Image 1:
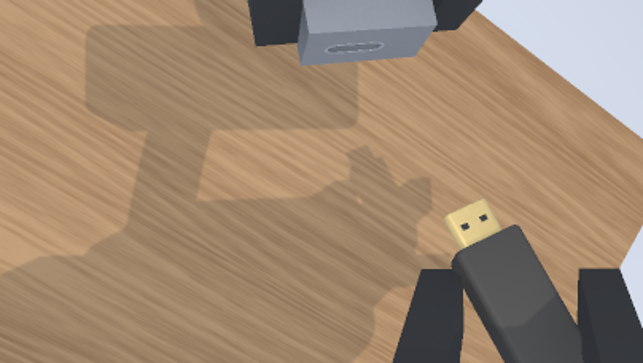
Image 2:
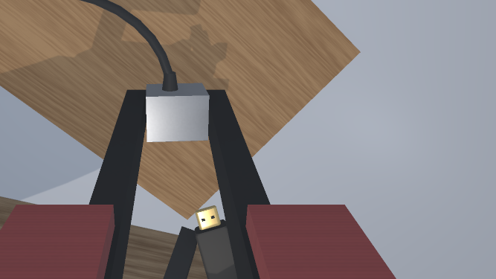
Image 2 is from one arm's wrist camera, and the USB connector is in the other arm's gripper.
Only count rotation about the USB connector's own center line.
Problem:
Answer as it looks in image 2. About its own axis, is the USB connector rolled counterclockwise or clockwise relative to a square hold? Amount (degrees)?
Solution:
counterclockwise, 16°

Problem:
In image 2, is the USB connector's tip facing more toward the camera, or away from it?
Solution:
toward
